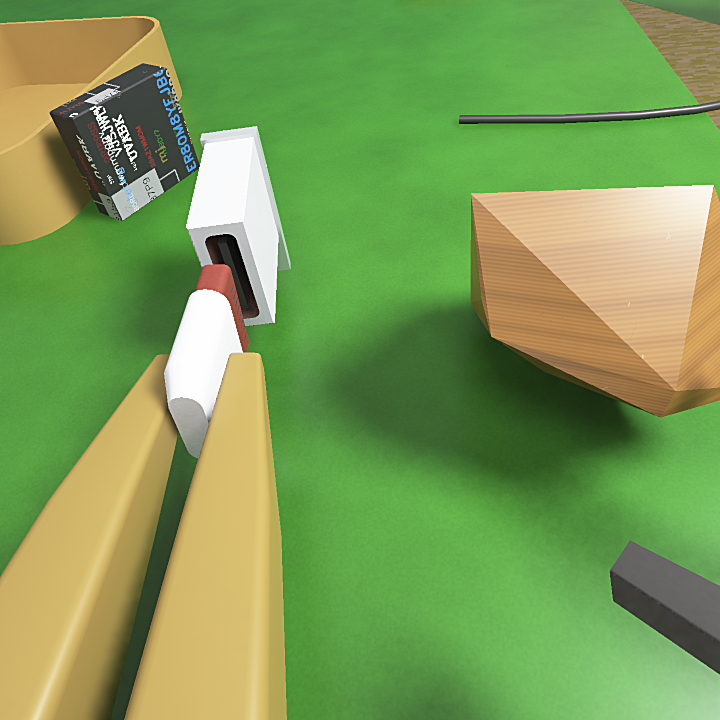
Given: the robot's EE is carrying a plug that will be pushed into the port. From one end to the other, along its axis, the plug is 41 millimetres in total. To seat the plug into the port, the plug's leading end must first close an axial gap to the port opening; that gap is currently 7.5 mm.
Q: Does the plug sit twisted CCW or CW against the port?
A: It sits twisted 3.6° CW.

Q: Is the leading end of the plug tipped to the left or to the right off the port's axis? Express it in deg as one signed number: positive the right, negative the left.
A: 4.9

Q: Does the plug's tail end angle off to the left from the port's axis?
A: Yes

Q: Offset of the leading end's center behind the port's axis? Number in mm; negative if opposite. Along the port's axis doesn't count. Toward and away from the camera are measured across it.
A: 3.7

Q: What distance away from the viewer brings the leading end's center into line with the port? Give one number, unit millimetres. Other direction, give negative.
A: -3.7
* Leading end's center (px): [227, 307]
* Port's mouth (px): [233, 279]
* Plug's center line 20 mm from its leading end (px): [213, 360]
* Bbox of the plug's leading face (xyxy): [203, 263, 248, 345]
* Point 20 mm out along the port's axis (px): [227, 330]
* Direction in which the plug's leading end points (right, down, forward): [0.01, -0.72, 0.69]
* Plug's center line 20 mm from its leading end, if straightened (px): [220, 361]
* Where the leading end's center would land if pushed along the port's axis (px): [229, 289]
